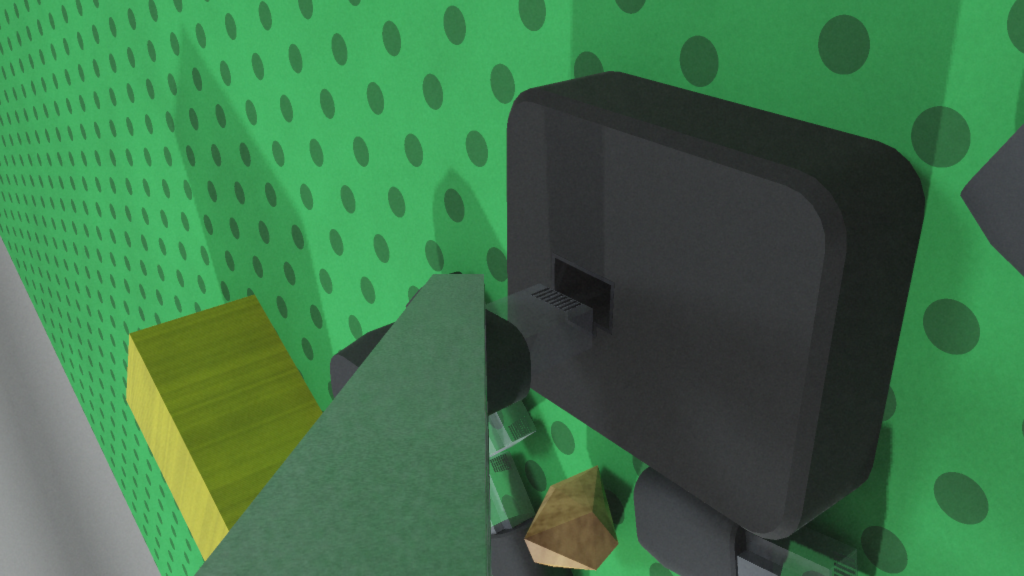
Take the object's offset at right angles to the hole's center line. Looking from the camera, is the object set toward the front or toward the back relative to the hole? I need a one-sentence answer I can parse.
It is set toward the back.
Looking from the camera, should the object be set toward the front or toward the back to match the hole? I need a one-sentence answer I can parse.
It should be set toward the front.
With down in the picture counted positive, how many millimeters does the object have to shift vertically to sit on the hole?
-2.2 mm
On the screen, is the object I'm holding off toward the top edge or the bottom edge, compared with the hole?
bottom
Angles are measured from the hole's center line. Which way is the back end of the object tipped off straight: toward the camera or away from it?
The back end is tipped toward the camera.
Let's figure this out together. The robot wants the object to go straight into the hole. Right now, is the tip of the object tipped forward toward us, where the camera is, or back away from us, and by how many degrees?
Back away from us, 2 degrees.
